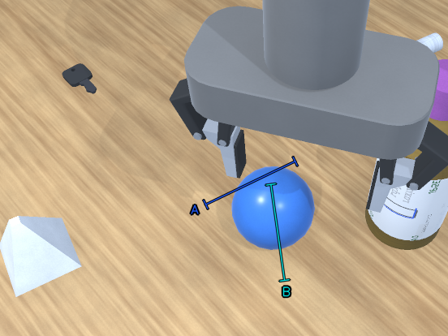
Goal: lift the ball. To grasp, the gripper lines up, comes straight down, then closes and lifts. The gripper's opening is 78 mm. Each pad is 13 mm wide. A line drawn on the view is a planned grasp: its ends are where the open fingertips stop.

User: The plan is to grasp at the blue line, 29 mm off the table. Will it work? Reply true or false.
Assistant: false
